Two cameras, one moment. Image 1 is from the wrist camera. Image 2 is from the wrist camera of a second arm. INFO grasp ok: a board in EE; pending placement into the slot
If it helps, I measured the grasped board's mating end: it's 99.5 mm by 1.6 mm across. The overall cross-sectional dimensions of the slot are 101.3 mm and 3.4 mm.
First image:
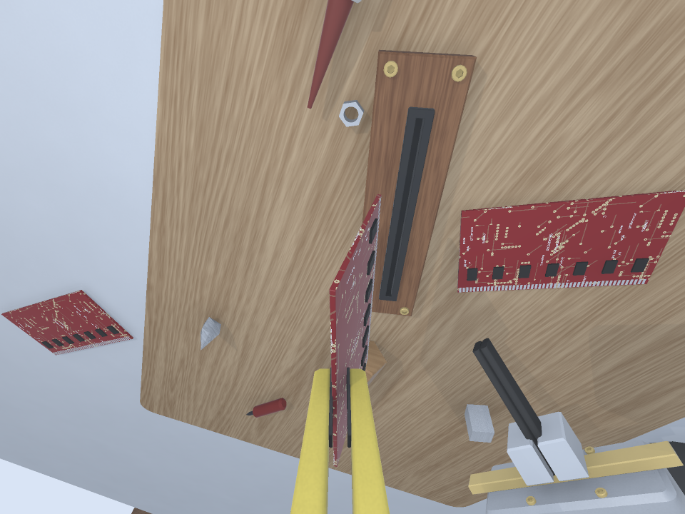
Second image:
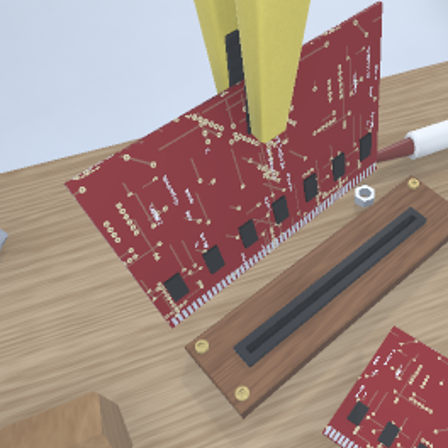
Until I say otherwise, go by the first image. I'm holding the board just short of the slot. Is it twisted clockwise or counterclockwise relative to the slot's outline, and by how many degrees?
Counterclockwise, 2 degrees.
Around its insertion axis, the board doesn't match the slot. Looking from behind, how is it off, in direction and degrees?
Counter-clockwise by 2°
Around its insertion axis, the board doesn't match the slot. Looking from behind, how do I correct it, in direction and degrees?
Clockwise by 2°
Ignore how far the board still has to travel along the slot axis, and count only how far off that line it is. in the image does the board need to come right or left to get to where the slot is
right
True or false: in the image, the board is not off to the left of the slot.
False
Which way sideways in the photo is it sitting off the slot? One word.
left
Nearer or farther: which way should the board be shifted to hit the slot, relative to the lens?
Nearer
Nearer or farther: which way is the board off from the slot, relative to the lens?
Farther
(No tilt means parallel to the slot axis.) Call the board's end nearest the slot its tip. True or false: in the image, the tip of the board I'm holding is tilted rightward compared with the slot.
True
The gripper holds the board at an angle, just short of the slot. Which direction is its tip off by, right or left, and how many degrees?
Right, 10 degrees
